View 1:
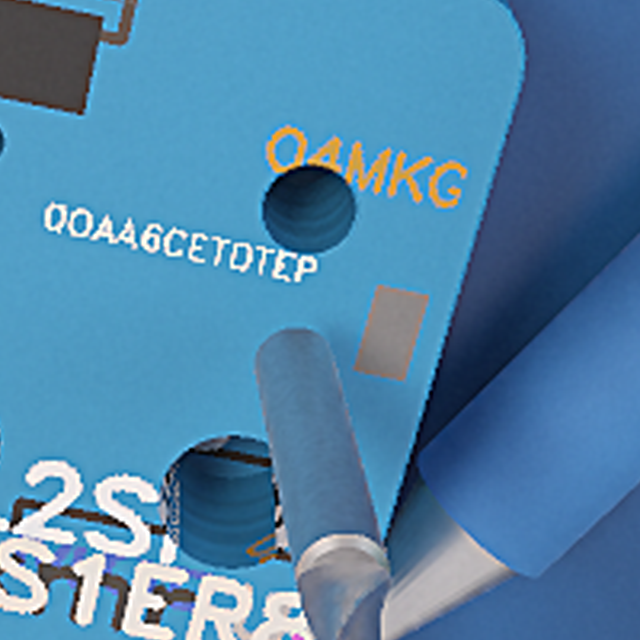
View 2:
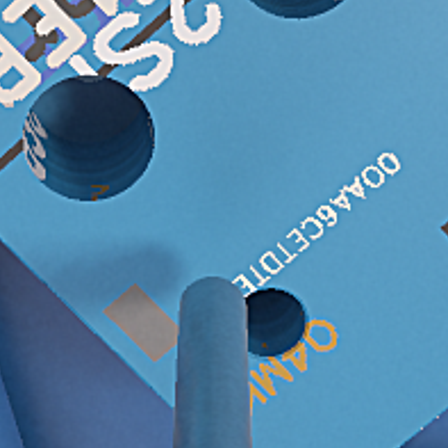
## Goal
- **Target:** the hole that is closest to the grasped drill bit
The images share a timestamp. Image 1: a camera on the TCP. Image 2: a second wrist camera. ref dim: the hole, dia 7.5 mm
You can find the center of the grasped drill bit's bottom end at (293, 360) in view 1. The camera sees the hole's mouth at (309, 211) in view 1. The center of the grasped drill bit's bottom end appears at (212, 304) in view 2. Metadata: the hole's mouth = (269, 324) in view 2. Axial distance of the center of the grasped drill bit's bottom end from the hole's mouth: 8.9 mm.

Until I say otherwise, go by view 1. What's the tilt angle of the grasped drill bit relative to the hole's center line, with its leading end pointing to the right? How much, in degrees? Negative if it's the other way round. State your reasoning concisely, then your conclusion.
Leading end at (293, 360)
30 mm back along its center line: (339, 559)
If it were straight, that would be at (306, 537)
The difference has a component of 31.1 px to the right
At about 15.14 px/mm, that's 31.1 / 15.14 = 2.1 mm
Its rear end leans asin(2.1 / 30) = 4° that way, so its leading end points to the left
So: -4
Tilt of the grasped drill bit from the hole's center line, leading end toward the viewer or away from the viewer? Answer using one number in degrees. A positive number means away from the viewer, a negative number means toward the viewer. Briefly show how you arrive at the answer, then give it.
If it were straight, the grasped drill bit would be seen about 23° from end-on
It's seen about 27° from end-on
Its rear end leans 27 - 23 = 4° away from the viewer, so its leading end points toward the viewer
So: -4
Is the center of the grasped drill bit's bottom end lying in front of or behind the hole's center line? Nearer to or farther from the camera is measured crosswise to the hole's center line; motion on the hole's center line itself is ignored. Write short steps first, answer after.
View 1: leading end at (293, 360), hole at (309, 211)
View 2: leading end at (212, 304), hole at (269, 324)
Let g be the gap along the axis, d the offset away from view 1's camera, and s the offset to the right in view 1
s ≈ -2.3 mm
In view 1 it looks 11.2 mm out along the axis: 0.33 g + 0.94 d + 0.02 s = 11.2
In view 2 it looks -3.2 mm out along the axis: 0.43 g - 0.64 d + 0.63 s = -3.2
Solving: g = 9.0 mm, d = 8.8 mm
So: behind
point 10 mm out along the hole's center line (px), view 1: (313, 255)
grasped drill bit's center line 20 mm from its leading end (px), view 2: (212, 411)
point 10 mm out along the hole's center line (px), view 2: (282, 369)
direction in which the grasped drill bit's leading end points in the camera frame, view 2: [0.05, -0.33, 0.94]
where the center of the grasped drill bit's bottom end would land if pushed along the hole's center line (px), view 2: (204, 267)
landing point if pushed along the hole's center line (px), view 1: (289, 317)
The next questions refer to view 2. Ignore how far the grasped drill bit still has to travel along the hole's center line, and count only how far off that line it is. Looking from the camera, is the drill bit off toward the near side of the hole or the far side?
Near side
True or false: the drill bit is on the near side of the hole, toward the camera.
True
